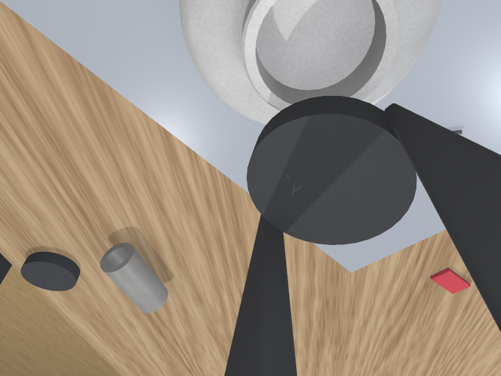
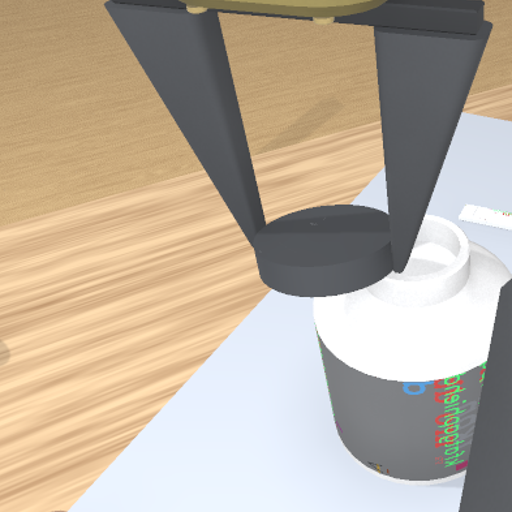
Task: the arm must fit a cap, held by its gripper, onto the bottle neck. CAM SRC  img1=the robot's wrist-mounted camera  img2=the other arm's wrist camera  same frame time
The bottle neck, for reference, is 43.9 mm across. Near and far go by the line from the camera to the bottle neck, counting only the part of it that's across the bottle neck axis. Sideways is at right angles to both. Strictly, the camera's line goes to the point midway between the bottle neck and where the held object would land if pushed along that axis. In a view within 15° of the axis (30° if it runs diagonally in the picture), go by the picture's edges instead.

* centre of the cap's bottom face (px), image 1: (328, 166)
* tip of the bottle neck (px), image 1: (319, 50)
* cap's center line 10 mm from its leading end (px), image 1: (326, 185)
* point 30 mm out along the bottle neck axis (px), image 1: (339, 104)
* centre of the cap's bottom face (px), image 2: (330, 261)
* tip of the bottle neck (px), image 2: (414, 245)
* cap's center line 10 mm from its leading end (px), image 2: (326, 236)
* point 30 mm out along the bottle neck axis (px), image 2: (411, 180)
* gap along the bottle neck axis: 8.6 mm
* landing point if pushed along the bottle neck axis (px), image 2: (333, 279)
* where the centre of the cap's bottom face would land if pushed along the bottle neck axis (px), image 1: (324, 151)
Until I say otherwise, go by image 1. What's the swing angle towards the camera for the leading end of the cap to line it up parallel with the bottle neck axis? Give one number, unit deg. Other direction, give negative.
7
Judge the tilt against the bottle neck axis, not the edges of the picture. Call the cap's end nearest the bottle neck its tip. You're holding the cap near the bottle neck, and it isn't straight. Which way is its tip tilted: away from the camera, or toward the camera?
away
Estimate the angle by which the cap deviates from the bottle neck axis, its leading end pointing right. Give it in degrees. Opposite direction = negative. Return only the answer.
10
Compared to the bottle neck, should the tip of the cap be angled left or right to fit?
Left.
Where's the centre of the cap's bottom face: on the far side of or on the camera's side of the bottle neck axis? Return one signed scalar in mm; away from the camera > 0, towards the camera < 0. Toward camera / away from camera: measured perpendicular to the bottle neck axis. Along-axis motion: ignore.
34.5
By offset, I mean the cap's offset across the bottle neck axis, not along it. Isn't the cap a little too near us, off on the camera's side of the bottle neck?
No
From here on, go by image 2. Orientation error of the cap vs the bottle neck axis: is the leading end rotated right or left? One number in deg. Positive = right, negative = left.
1
